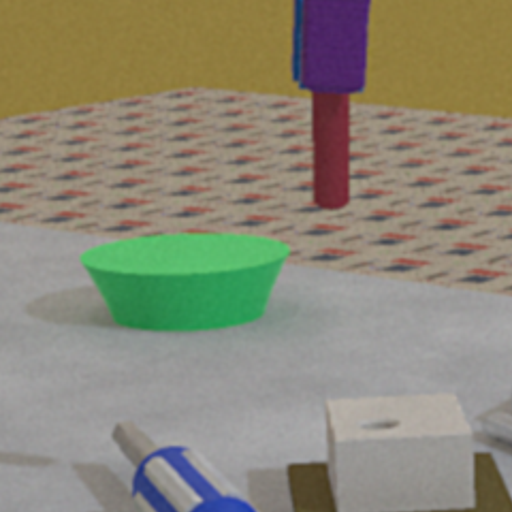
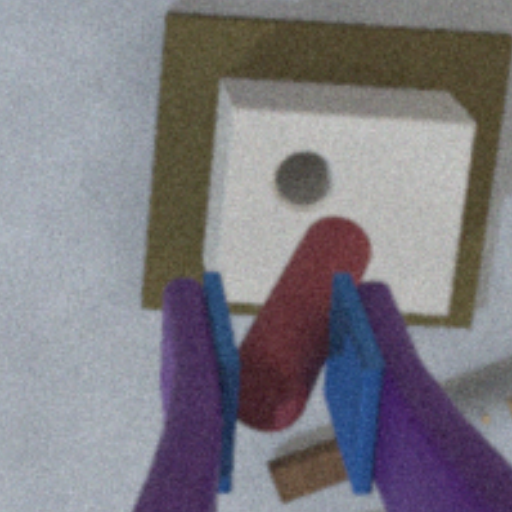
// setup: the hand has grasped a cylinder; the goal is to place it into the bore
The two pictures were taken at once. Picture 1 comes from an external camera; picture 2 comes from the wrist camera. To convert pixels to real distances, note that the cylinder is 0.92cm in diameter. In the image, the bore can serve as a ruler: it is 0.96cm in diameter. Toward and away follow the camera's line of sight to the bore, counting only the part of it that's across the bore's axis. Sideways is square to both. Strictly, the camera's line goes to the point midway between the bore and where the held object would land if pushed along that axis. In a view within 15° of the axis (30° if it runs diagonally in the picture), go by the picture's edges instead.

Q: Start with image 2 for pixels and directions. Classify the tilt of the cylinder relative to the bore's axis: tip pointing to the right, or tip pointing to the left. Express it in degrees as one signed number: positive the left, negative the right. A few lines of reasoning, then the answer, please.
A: Tip at (337, 247)
30 mm back along its center line: (293, 333)
If it were straight, that would be at (383, 341)
The difference has a component of 77.1 px to the left
At about 8.89 px/mm, that's 77.1 / 8.89 = 8.7 mm
Its rear end leans asin(8.7 / 30) = 17° that way, so its tip points to the right
So: -17
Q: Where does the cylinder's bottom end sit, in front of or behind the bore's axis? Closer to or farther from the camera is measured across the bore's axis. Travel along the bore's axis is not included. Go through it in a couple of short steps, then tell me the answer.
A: Image 2: tip at (337, 247), bore at (304, 180)
Image 1: tip at (331, 203), bore at (377, 423)
Let g be the gap along the axis, d the offset away from image 2's camera, and s the offset to the right in image 2
s ≈ 0.1 mm
In image 2 it looks 9.7 mm out along the axis: 0.34 g + 0.94 d = 9.7
In image 1 it looks 54.9 mm out along the axis: 0.97 g + 0.15 d + 0.21 s = 54.9
Solving: g = 58.2 mm, d = -10.7 mm
So: in front
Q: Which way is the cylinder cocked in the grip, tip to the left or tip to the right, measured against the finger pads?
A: right
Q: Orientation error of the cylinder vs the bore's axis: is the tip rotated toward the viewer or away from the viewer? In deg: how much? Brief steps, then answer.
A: Tip at (337, 247)
30 mm back along its center line: (293, 333)
If it were straight, that would be at (383, 341)
The difference has a component of 38.0 px toward the viewer
At about 8.15 px/mm, that's 38.0 / 8.15 = 4.7 mm
Its rear end leans asin(4.7 / 30) = 9° that way, so its tip points away from the viewer
So: away, 9°
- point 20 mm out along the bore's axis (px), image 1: (374, 347)
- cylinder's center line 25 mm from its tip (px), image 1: (330, 112)
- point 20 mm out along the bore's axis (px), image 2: (324, 220)
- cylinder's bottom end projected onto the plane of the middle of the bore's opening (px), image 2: (277, 122)
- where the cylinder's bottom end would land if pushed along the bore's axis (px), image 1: (341, 431)
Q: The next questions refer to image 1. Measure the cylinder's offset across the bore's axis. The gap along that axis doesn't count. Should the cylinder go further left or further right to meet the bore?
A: right
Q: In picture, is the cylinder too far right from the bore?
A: No
